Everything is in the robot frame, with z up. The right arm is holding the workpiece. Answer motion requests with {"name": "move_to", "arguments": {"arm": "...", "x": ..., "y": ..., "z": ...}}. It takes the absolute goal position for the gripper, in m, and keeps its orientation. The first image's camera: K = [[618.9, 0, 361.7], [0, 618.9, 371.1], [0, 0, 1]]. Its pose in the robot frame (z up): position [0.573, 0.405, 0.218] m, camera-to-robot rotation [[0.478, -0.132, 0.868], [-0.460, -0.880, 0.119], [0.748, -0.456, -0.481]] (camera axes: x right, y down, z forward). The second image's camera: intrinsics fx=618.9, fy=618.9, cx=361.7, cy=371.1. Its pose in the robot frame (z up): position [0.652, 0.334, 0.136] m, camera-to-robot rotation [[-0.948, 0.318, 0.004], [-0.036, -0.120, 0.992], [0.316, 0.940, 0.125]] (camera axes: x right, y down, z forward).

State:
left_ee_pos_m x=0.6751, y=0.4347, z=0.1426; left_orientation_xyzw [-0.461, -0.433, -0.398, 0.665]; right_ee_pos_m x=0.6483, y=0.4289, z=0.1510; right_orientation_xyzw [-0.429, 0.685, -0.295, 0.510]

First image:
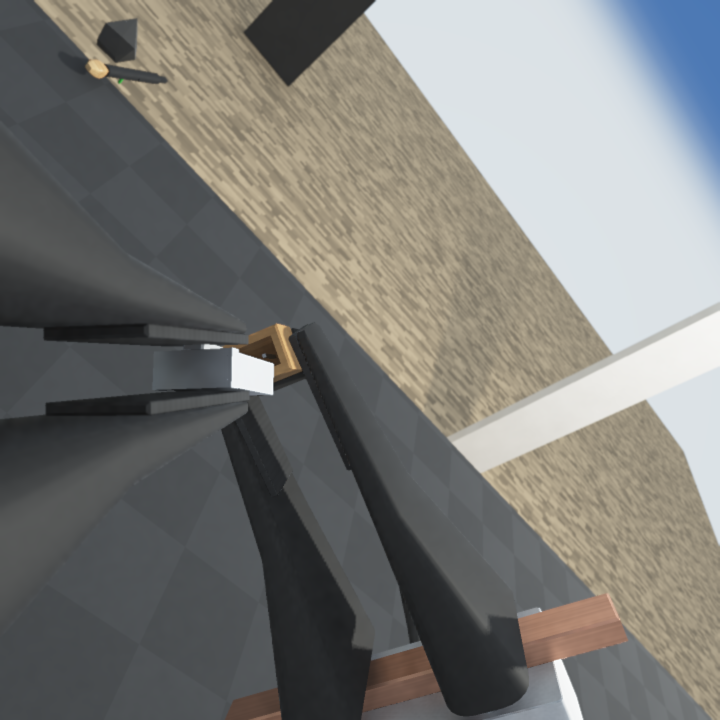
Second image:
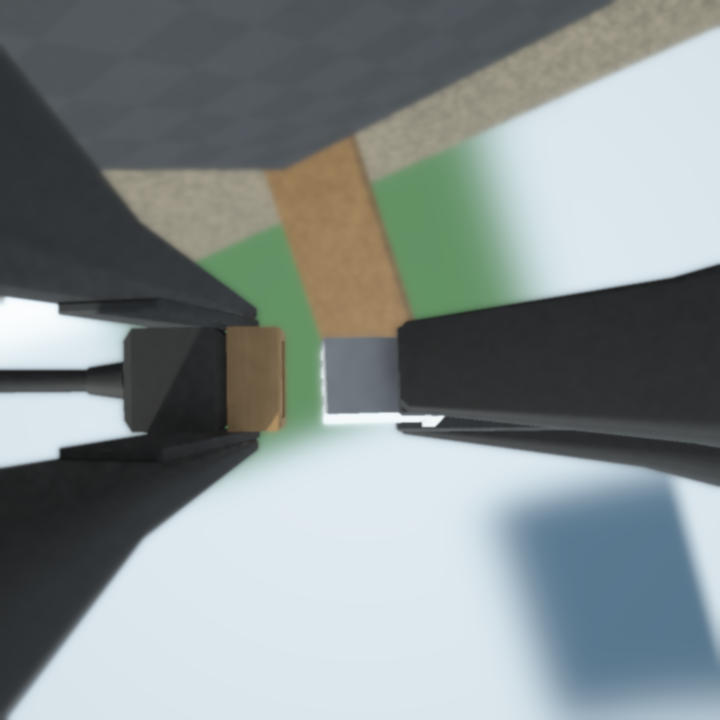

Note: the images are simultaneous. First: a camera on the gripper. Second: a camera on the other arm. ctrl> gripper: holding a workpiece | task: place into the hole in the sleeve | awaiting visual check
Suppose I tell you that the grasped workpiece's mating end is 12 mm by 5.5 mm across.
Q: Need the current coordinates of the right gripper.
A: x=0.6483, y=0.4289, z=0.1510
